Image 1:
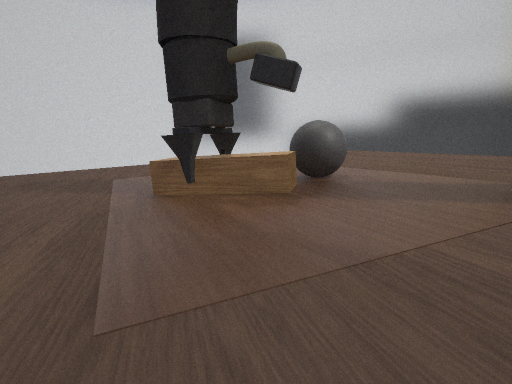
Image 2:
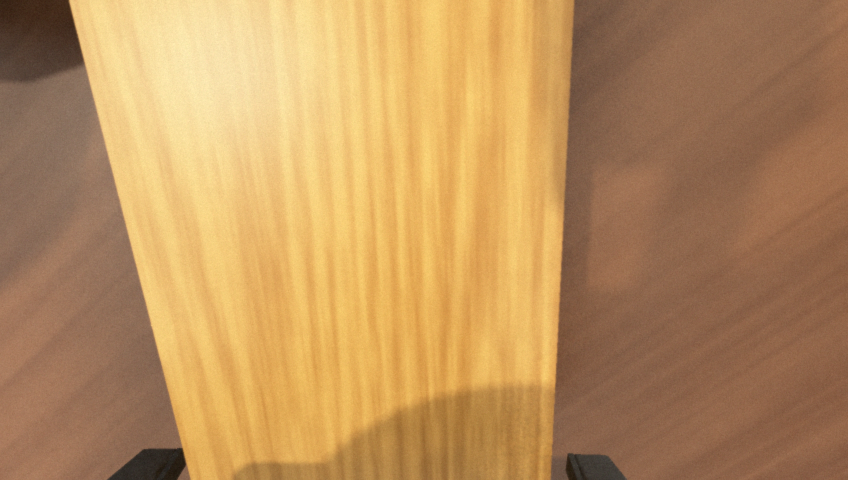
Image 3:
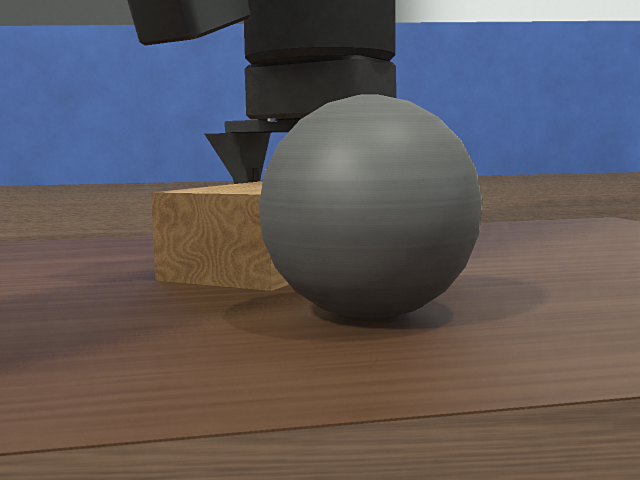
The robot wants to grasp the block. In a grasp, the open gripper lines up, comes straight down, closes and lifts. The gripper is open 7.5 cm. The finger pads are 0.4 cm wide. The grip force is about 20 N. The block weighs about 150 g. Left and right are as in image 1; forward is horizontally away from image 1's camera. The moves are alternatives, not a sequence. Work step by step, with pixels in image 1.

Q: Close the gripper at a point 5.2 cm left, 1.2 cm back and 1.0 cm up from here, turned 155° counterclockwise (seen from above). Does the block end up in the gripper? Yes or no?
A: Open fingertips: [119, 176] and [187, 167]
Their height above the table: 2.3 cm
Way in: a finger hits the block at [186, 157].
Answer: No

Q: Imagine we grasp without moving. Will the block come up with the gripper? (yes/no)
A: Open fingertips: [193, 182] and [224, 172]
Their height above the table: 1.3 cm
Way in: clear.
The fingers overlap it by 2.1 cm from their tips.
Width at the pads: 5.2 cm
Once gripped, the pads press on it head-on.
Weight: about 150 g
Center of mass: [225, 172], 1.8 cm horizontally from the middle of where it's gripped
The pads can hold that.
Answer: yes

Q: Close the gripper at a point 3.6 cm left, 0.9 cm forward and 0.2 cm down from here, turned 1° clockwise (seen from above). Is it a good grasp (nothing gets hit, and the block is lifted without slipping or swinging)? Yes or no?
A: Open fingertips: [157, 185] and [196, 175]
Their height above the table: 1.1 cm
Way in: clear.
The fingers overlap it by 2.3 cm from their tips.
Width at the pads: 5.2 cm
Once gripped, the pads press on it head-on.
Weight: about 150 g
Center of mass: [225, 172], 5.5 cm horizontally from the middle of where it's gripped
The pads can hold that.
Answer: Yes

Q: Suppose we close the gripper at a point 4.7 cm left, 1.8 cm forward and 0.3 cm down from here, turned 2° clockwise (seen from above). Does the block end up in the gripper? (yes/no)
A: Open fingertips: [149, 186] and [188, 175]
Their height above the table: 1.0 cm
Way in: clear.
The fingers overlap it by 2.4 cm from their tips.
Width at the pads: 5.2 cm
Once gripped, the pads press on it head-on.
Weight: about 150 g
Center of mass: [225, 172], 6.8 cm horizontally from the middle of where it's gripped
The pads can hold that.
Answer: yes

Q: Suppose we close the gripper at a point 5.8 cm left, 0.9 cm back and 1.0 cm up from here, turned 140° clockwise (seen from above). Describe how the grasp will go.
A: Open fingertips: [149, 168] and [154, 174]
Their height above the table: 2.4 cm
Way in: clear.
The fingers overlap it by 1.1 cm from their tips.
They only catch its edge, so the first finger pushes it aside.
Answer: A finger catches its edge, and pushes it aside.
